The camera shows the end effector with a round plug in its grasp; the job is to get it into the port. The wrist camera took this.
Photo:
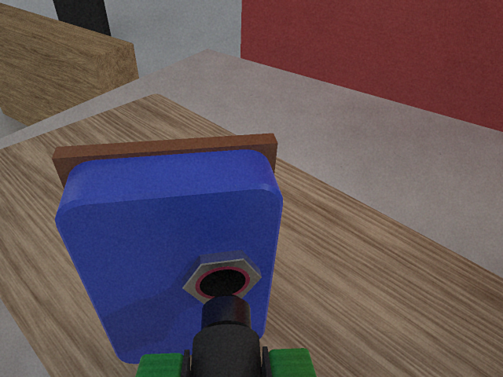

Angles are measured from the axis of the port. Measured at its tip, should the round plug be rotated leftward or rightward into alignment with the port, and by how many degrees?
Leftward, 7.5°
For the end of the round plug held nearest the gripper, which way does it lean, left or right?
left
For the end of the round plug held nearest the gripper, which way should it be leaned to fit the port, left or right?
right
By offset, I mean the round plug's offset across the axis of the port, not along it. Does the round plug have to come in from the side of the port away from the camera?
Yes
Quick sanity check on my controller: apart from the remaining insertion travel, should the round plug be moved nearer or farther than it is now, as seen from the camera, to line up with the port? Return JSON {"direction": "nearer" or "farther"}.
{"direction": "nearer"}
